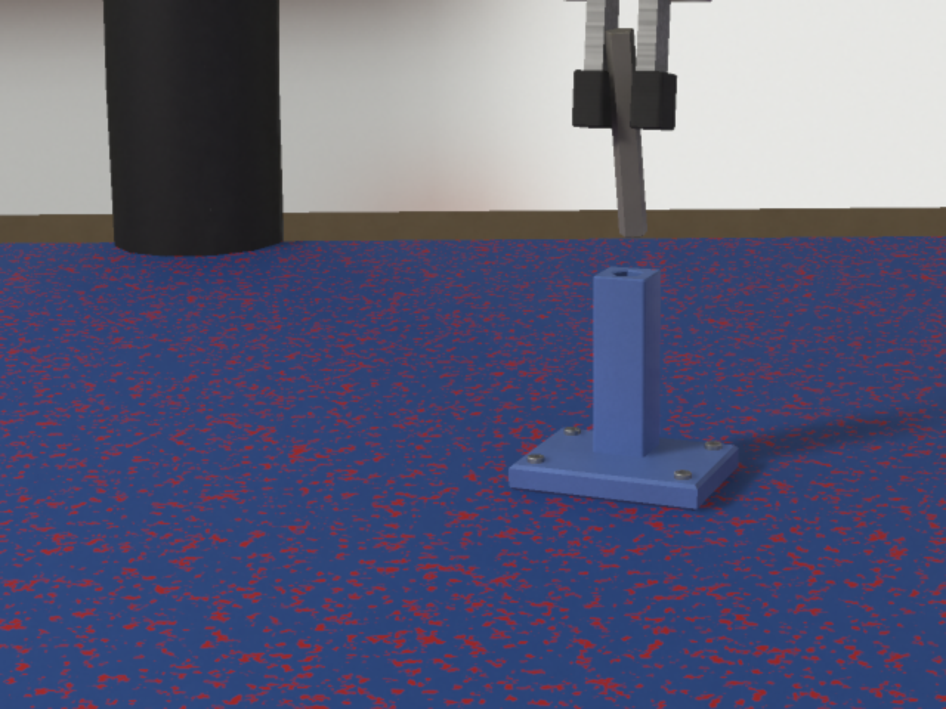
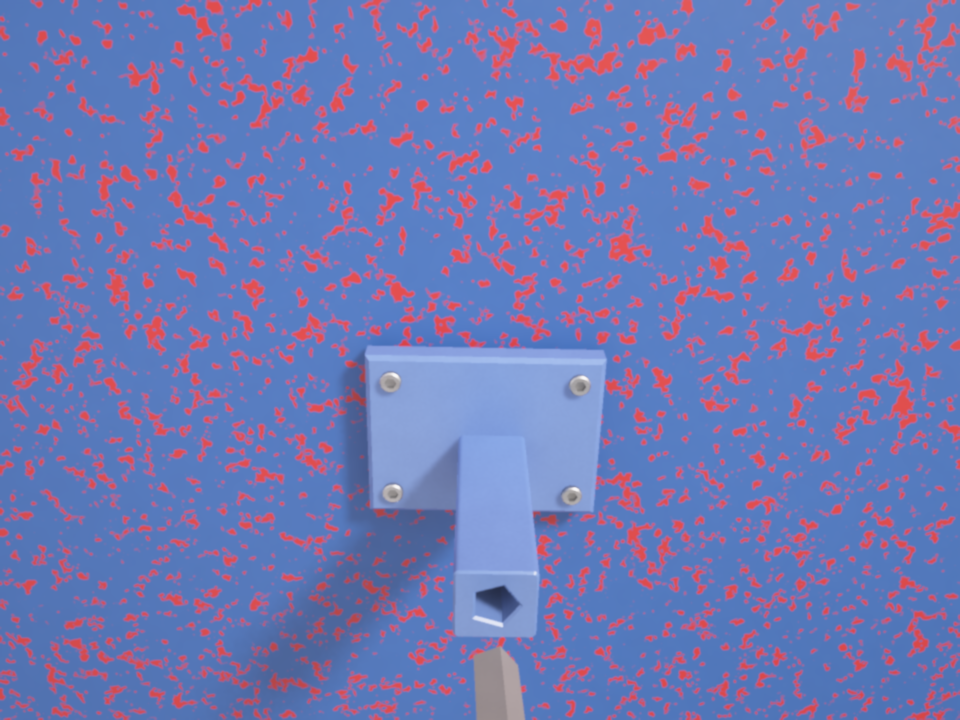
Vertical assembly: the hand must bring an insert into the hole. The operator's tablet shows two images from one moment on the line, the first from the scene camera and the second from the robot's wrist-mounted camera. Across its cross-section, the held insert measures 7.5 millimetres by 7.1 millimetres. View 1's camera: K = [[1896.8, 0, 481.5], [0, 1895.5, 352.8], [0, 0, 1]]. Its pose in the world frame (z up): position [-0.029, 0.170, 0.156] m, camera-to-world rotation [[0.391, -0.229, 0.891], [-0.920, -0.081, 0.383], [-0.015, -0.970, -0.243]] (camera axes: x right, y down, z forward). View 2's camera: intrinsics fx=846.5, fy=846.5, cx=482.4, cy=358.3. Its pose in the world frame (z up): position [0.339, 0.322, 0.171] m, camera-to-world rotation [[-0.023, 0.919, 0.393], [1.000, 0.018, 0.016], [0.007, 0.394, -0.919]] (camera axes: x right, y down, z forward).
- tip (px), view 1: [633, 234]
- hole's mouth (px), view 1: [627, 272]
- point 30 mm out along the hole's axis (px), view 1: [627, 159]
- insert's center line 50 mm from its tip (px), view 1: [620, 46]
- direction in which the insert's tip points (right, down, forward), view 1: [0.09, 0.93, 0.34]
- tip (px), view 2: [493, 665]
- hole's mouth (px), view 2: [495, 606]
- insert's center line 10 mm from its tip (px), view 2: [497, 706]
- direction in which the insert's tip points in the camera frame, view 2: [-0.04, -0.27, 0.96]
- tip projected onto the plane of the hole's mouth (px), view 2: [492, 624]
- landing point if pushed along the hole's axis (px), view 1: [633, 270]

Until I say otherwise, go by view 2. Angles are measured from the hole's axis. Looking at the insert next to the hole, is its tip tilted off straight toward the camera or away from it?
Its tip is tilted off away from the camera.

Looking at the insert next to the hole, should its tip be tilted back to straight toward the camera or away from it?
Its tip should be tilted back toward the camera.

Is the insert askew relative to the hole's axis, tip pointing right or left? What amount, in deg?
left, 2°

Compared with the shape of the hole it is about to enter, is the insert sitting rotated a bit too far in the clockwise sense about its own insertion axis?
No

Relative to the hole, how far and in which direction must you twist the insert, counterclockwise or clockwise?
Twist it 4° clockwise.

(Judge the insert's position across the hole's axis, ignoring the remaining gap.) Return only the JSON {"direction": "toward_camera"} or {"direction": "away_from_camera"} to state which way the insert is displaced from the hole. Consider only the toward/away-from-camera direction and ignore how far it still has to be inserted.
{"direction": "away_from_camera"}
